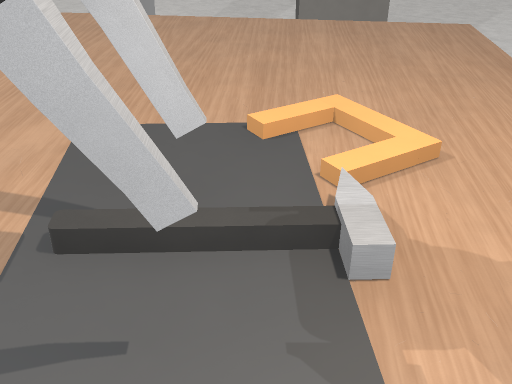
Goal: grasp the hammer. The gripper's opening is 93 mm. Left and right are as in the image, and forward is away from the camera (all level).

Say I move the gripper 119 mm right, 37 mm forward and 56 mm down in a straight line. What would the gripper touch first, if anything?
The hammer
